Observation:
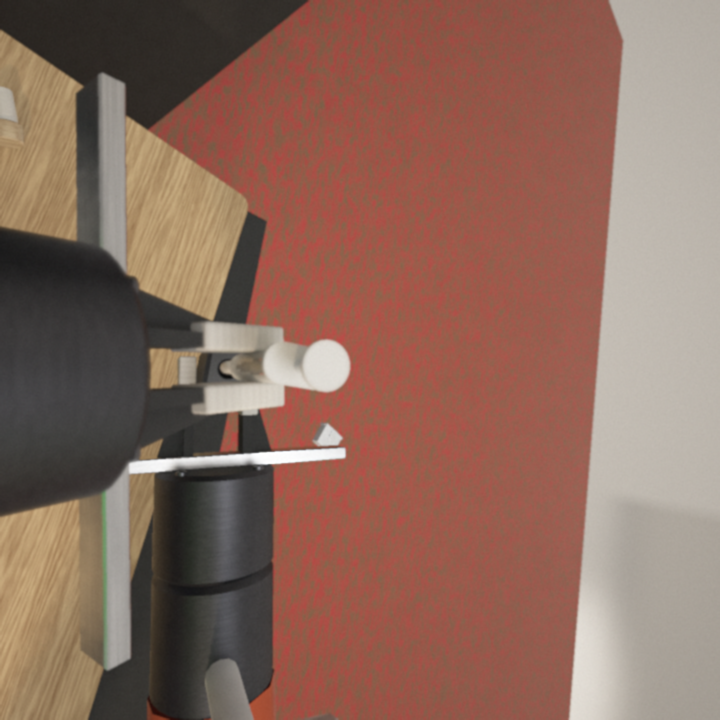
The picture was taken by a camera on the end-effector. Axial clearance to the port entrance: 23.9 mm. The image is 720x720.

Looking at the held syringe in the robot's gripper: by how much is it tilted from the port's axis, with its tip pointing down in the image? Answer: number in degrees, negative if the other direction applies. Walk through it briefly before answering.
Tip at (226, 367)
50 mm back along its center line: (267, 366)
If it were straight, that would be at (252, 359)
The difference has a component of 7.0 px down in the image
At about 3.43 px/mm, that's 7.0 / 3.43 = 2.0 mm
Its rear end leans asin(2.0 / 50) = 2° that way, so its tip points up in the image
Answer: -2

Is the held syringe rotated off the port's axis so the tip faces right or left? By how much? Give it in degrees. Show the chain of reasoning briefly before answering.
Tip at (226, 367)
50 mm back along its center line: (267, 366)
If it were straight, that would be at (252, 359)
The difference has a component of 15.6 px right
At about 3.44 px/mm, that's 15.6 / 3.44 = 4.5 mm
Its rear end leans asin(4.5 / 50) = 5° that way, so its tip points left
Answer: Left, 5°

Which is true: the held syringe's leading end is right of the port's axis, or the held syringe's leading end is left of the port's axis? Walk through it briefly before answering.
Tip at (226, 367), port at (228, 369)
Gap along the axis ≈ 23.9 mm
Pushed straight in, it lands at (218, 369)
Its miss has a component of 9.8 px left
Scale that way ≈ 2.37 px/mm
Offset = 9.8 / 2.37 = 4.1 mm
Answer: Left

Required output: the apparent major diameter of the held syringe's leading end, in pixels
12 px

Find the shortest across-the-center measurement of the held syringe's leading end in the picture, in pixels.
12 px

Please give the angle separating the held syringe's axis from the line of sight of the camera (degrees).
13°

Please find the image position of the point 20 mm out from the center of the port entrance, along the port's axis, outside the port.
(235, 367)

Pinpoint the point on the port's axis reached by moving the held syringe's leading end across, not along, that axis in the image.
(237, 366)

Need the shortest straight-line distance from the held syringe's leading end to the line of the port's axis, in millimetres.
4.2 mm

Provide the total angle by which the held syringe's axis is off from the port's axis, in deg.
6°
